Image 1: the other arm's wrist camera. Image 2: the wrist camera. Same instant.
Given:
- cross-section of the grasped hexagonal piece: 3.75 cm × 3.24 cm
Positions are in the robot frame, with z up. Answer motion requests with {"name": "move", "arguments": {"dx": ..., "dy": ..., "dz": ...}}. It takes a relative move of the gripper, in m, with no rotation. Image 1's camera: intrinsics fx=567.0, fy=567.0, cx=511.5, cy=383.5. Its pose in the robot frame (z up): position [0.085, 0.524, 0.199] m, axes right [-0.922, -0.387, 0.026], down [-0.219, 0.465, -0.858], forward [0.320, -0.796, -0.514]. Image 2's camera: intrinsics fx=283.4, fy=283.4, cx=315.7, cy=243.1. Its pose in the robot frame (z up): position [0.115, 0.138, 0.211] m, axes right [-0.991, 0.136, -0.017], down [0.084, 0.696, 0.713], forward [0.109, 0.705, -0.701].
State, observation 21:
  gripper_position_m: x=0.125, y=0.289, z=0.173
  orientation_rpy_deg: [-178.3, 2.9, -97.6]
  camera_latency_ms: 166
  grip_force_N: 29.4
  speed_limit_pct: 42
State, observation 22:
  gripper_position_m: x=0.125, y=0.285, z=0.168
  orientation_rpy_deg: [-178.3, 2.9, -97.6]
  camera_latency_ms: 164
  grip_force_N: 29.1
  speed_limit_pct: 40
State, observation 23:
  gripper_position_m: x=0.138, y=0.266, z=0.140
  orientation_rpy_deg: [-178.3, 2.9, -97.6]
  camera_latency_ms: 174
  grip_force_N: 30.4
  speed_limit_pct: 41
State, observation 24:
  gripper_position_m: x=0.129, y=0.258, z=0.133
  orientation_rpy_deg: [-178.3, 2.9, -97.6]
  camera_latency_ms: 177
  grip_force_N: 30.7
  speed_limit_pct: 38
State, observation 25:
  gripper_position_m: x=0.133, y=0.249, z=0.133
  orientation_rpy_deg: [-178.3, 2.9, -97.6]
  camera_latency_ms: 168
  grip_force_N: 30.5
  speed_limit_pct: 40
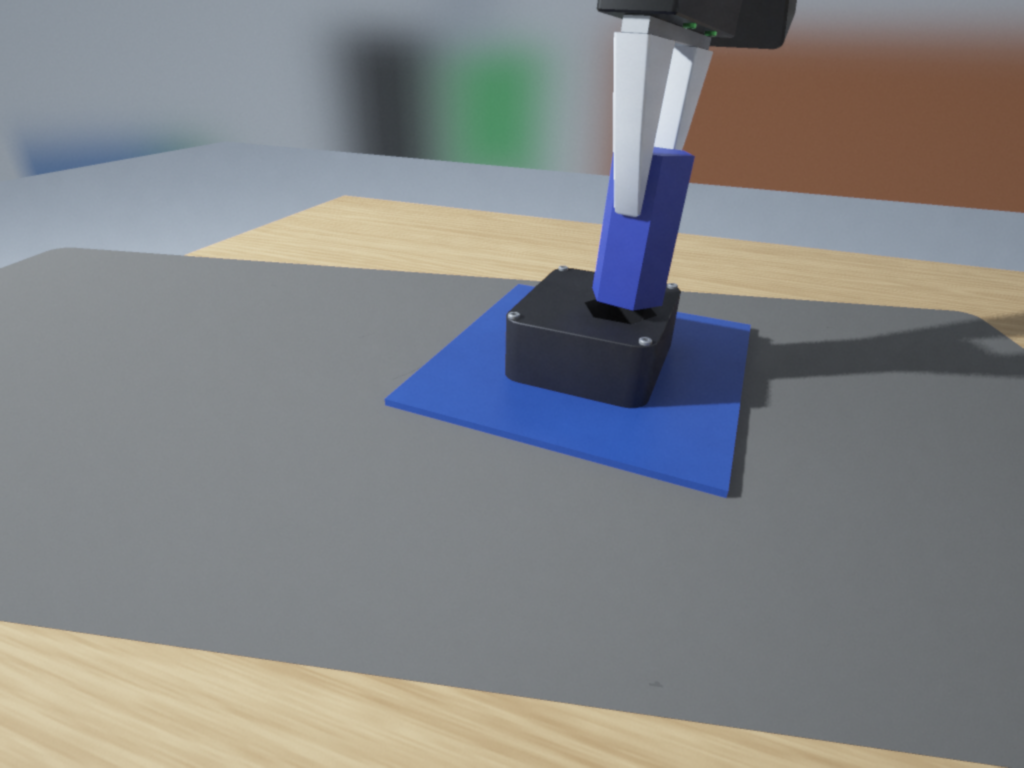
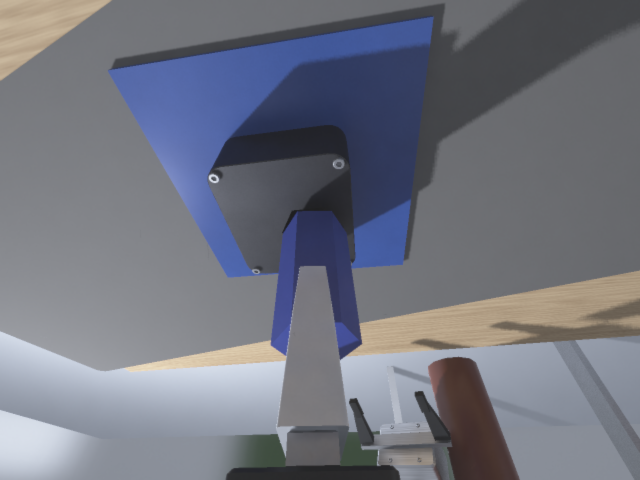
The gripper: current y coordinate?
0.249 m
